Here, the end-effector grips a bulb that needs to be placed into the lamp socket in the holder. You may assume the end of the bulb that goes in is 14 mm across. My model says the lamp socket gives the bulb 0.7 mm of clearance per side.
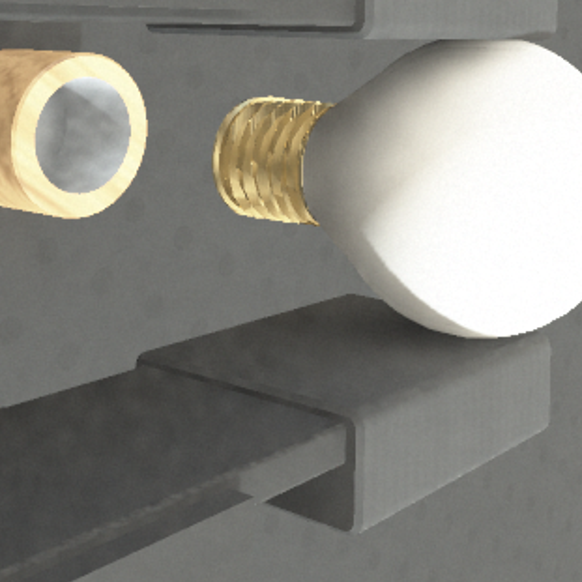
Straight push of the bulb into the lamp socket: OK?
Yes. It's lined up and straight, so guide it straight in.

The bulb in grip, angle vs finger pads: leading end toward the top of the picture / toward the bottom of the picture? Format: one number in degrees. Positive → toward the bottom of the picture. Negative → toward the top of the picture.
0
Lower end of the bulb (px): [251, 155]
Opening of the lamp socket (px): [84, 135]
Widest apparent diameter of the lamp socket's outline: 118 px
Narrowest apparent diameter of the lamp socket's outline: 94 px
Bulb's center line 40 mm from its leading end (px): [554, 192]
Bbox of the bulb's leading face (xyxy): [209, 97, 290, 213]
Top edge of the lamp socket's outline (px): [93, 77]
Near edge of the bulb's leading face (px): [210, 150]
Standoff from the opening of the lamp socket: 30.3 mm
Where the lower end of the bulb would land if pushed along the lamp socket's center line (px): [85, 135]
